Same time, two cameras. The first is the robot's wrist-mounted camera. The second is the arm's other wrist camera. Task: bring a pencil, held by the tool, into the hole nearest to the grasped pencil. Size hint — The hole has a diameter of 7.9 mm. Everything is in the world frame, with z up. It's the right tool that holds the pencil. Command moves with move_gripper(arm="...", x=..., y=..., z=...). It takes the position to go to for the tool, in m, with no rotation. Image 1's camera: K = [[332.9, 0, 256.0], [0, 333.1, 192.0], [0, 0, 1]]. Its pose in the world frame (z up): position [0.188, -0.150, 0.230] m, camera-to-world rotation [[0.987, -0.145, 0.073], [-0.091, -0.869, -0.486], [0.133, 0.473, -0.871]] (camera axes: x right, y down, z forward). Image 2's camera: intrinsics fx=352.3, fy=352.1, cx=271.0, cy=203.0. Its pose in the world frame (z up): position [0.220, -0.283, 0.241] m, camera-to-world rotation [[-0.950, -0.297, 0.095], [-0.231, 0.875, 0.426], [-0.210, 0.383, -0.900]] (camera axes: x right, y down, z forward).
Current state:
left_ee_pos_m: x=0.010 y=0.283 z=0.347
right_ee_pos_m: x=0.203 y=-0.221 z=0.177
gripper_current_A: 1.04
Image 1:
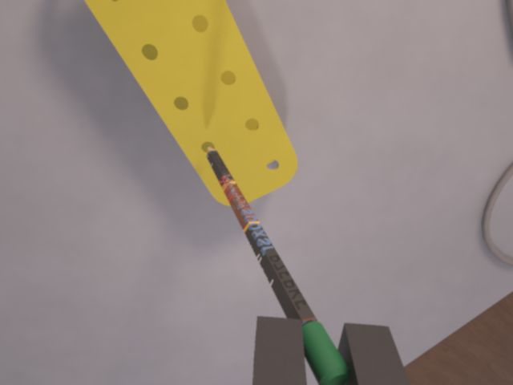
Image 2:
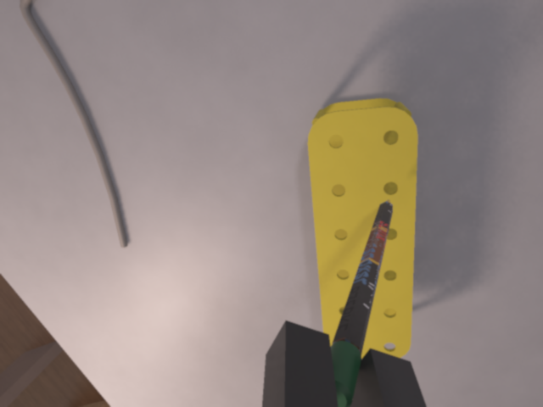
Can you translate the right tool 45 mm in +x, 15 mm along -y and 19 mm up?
move_gripper(arm="right", x=0.248, y=-0.236, z=0.196)
